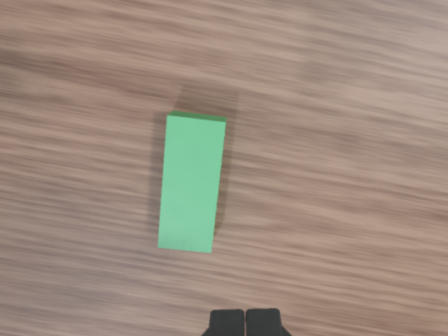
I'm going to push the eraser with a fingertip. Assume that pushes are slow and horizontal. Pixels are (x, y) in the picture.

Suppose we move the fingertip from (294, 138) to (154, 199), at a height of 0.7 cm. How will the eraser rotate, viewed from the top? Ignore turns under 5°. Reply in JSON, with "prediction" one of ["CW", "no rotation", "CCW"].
{"prediction": "CCW"}
